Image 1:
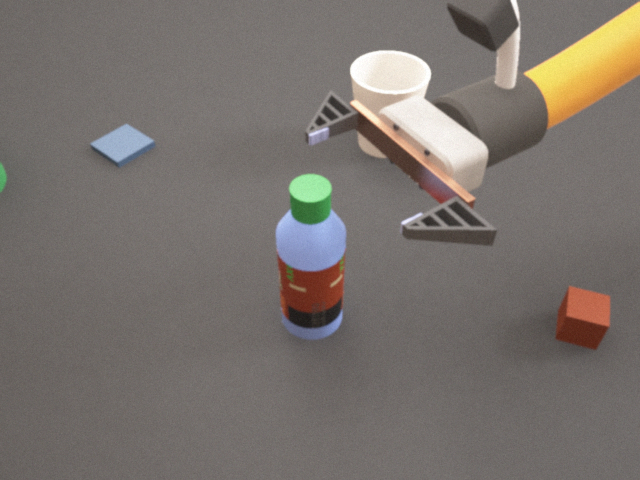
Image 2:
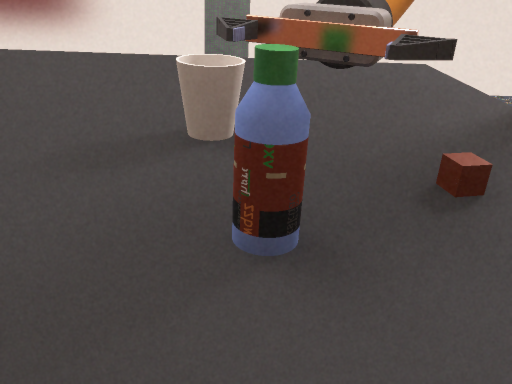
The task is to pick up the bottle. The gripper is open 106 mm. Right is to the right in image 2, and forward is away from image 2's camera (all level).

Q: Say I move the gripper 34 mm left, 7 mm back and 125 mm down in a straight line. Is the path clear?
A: No.
